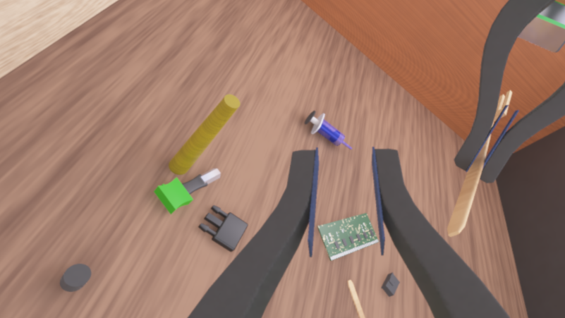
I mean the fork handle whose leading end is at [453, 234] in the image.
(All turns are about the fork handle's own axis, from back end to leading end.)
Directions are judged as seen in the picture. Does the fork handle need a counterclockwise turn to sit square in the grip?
yes
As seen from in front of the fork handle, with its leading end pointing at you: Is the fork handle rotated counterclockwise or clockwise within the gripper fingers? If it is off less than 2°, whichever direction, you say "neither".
clockwise
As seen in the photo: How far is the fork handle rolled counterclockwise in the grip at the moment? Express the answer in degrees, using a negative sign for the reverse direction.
-26
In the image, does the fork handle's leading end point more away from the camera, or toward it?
toward
